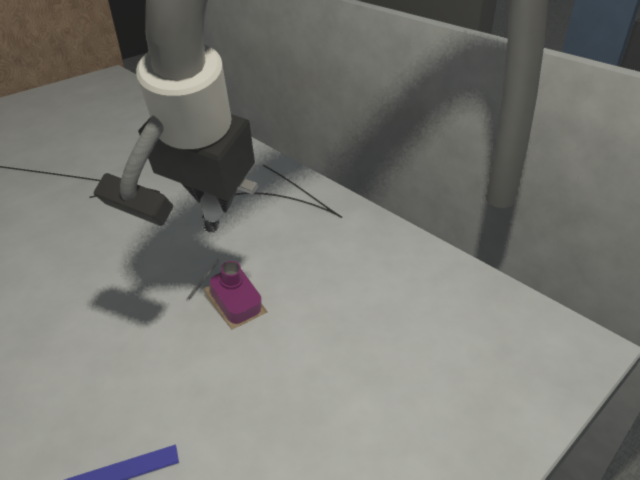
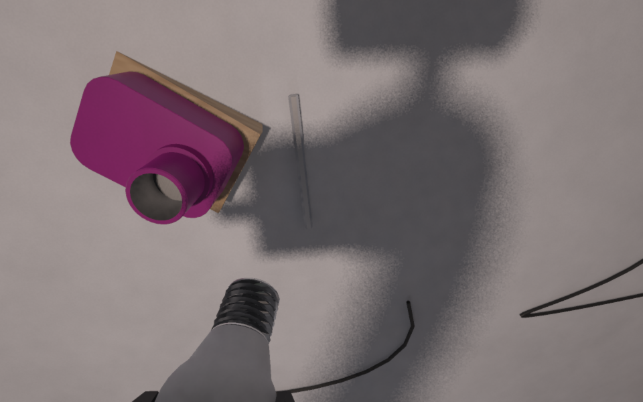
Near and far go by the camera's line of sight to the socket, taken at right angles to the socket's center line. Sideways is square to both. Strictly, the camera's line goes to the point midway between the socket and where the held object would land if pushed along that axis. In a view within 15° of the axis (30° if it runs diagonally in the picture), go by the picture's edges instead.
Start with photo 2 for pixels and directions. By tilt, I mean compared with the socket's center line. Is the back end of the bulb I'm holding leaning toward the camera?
No.
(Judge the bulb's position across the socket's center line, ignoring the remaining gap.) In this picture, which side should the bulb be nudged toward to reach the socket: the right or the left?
It should be nudged toward the left.
